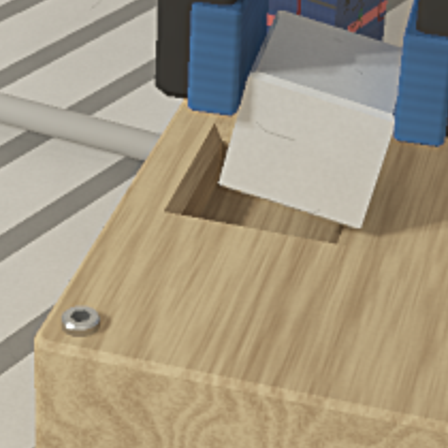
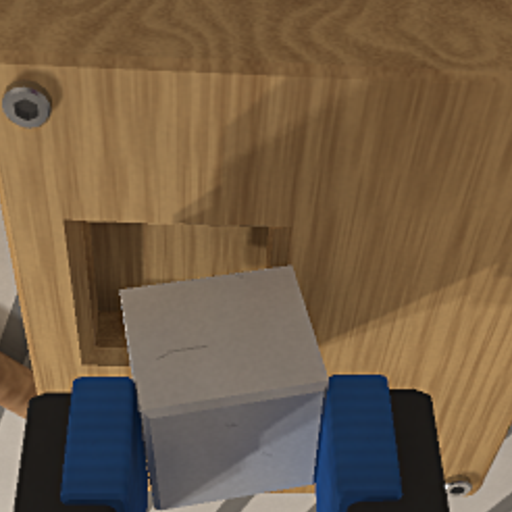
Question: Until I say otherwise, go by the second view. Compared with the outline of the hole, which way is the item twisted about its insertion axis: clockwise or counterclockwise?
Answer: It's twisted counterclockwise.
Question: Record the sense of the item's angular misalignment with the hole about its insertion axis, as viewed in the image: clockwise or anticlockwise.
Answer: anticlockwise
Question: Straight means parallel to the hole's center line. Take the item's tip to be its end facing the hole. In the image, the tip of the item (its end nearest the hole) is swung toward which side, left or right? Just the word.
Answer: left
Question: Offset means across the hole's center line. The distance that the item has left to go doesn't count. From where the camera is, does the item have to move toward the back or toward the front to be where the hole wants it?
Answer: front
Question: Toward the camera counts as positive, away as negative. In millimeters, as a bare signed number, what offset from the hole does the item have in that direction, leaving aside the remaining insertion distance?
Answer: -2
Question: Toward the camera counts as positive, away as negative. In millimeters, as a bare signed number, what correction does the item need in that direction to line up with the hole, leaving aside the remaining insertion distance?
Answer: 2
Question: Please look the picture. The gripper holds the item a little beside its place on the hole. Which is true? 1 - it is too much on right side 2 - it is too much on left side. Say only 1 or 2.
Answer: 1
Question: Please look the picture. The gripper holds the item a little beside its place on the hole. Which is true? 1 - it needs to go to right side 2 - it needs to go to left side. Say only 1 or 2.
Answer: 2
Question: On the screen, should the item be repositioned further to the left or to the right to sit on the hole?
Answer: It should be repositioned further to the left.
